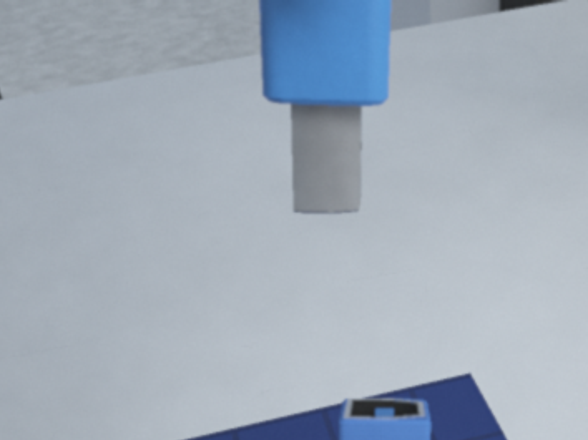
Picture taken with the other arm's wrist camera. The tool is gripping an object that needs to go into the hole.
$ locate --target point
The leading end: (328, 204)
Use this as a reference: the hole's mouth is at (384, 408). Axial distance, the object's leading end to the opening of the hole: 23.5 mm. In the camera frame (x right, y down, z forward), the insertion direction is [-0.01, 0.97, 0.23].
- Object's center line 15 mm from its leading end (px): (327, 66)
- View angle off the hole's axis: 76.1°
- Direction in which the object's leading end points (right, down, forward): [-0.03, 0.88, 0.47]
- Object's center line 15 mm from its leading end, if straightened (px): (328, 66)
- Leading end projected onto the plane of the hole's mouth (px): (329, 403)
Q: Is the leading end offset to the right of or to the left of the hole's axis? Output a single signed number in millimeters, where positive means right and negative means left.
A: -6.7
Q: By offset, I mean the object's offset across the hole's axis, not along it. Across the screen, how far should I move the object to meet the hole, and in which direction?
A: 6.7 mm to the right
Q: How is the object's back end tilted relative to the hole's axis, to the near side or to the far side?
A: Near side
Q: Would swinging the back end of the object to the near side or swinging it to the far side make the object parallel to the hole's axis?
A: Far side
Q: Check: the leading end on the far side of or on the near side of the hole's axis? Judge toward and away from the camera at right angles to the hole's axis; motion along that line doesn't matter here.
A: Far side
